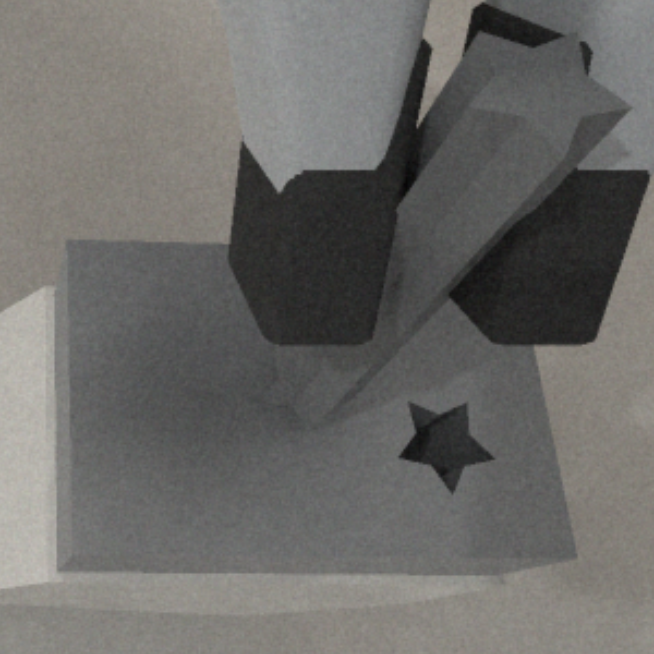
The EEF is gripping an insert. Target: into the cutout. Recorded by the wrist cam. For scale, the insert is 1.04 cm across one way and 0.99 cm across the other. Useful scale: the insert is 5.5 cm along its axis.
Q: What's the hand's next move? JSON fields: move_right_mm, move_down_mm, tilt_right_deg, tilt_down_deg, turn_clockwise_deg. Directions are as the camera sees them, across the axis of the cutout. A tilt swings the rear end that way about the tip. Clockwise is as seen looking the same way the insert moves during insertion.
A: {"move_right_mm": 16.0, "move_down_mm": 6.3, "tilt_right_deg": 3, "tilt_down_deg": 3, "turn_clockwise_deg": 0}
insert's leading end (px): (304, 387)
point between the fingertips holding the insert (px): (395, 299)
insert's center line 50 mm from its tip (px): (509, 129)
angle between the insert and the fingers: 37°

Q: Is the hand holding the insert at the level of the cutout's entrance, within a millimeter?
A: yes
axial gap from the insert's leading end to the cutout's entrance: 1 mm
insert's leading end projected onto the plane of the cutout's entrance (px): (302, 388)
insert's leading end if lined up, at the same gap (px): (446, 441)
